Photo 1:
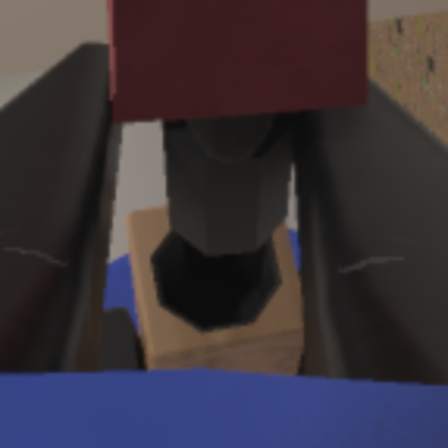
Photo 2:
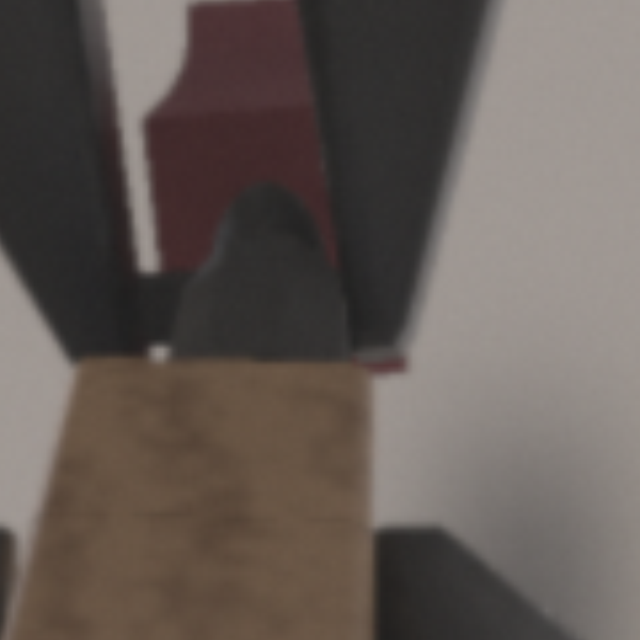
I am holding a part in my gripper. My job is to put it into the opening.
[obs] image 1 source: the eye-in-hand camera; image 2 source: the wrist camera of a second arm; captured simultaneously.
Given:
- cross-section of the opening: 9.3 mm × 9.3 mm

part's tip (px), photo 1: (226, 214)
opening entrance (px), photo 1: (215, 270)
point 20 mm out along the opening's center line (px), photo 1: (219, 174)
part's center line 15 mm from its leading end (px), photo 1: (226, 113)
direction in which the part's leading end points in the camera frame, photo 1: [0.04, 0.58, 0.81]
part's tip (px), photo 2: (252, 421)
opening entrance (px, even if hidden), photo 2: (222, 491)
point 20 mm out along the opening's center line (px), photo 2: (244, 309)
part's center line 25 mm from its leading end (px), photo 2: (274, 266)
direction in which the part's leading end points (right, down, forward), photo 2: [-0.11, 0.38, -0.92]
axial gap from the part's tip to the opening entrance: 9.3 mm
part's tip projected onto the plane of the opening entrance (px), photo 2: (242, 514)
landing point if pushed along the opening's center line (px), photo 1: (224, 255)

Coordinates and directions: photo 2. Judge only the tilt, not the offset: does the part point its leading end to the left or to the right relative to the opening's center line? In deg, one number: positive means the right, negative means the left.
-1

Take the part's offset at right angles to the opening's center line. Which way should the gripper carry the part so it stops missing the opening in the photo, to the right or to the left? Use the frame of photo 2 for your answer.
It should carry it to the left.

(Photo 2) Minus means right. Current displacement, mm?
-1.0 mm

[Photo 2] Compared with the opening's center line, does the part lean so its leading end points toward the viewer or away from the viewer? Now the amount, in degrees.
5 degrees toward

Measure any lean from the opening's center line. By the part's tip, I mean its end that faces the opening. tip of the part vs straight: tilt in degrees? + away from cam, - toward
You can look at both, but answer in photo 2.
-5°

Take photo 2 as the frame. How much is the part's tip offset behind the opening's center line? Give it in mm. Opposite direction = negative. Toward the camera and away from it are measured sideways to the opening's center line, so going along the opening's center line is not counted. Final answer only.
1.0

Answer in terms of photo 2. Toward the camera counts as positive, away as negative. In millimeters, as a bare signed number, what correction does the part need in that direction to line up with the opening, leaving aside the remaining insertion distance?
1.0
